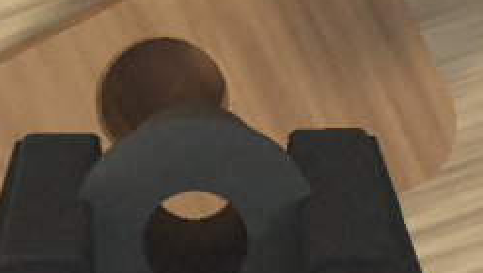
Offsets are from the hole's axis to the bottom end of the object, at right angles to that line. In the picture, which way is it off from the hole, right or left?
right

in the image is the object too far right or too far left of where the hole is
too far right

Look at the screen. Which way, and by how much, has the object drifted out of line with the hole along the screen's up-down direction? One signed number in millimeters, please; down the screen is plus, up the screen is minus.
+4.7 mm

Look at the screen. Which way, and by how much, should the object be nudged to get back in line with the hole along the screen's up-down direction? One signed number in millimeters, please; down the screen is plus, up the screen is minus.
-4.7 mm
